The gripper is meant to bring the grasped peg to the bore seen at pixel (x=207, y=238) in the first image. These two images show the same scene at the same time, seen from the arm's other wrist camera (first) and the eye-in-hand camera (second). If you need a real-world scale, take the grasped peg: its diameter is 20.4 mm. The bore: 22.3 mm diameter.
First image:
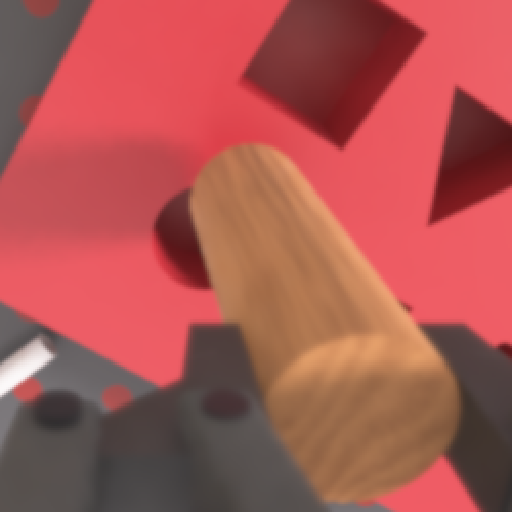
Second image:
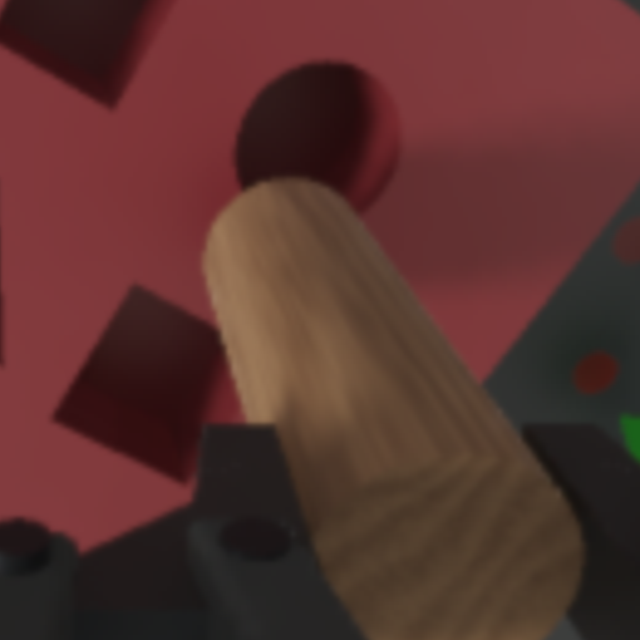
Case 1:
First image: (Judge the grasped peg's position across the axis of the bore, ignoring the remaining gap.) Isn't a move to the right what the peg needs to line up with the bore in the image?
No
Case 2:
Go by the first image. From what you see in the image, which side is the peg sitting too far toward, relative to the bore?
The right
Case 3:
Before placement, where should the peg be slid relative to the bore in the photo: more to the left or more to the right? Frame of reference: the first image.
It should be slid more to the left.
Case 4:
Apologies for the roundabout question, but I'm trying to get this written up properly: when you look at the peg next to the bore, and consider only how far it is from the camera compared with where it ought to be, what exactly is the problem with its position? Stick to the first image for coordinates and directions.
It's too close to the camera
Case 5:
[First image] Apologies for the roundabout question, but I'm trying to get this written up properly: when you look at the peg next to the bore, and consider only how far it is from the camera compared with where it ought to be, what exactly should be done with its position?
Move it farther from the camera
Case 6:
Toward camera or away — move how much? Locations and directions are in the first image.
9 mm away from the camera.
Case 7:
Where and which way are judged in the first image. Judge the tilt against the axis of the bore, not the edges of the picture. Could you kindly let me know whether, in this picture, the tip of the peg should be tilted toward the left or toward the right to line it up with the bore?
The tip should be tilted toward the right.
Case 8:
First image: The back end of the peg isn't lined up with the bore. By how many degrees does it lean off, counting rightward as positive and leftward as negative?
+3°
